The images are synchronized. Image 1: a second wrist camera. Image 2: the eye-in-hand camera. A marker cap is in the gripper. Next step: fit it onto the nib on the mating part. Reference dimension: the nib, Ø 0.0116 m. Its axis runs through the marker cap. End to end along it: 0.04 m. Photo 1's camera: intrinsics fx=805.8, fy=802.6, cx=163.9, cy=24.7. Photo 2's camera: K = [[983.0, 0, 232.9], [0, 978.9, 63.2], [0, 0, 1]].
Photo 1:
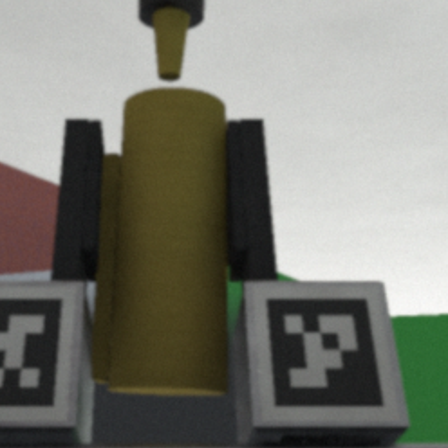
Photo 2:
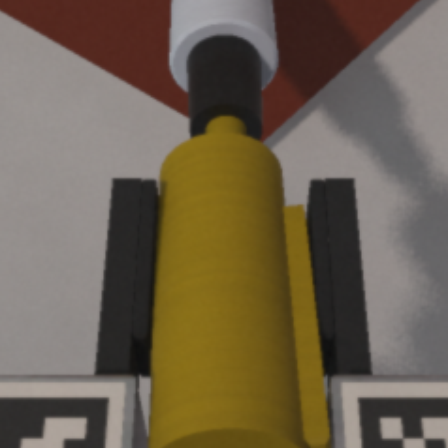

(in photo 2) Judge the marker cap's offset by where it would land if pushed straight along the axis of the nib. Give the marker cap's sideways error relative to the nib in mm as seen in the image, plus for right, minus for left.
-1 mm
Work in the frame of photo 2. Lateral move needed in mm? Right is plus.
1 mm
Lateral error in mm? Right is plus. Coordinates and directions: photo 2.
-1 mm
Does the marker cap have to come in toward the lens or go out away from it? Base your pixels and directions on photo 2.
out
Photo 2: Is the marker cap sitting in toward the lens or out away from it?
in
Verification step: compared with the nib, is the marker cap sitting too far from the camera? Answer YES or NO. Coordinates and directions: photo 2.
NO
